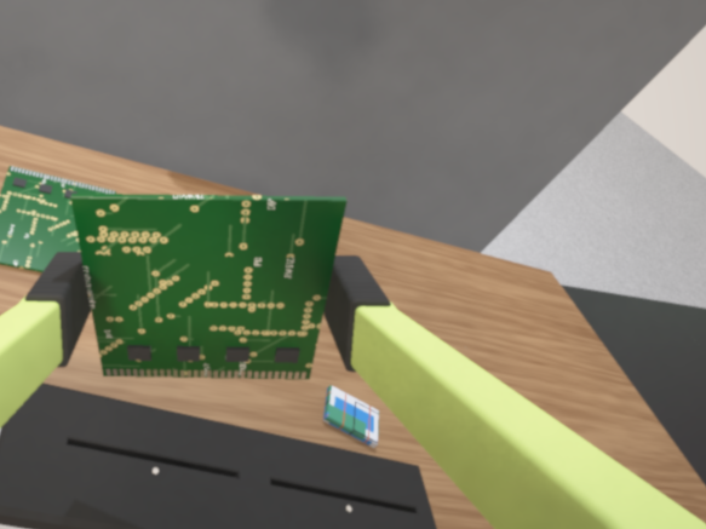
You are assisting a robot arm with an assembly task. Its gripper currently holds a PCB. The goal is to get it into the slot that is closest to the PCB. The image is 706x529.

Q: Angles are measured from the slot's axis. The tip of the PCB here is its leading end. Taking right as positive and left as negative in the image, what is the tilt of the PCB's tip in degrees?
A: 21.1°

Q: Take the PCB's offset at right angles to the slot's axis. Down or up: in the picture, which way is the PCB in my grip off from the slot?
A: up
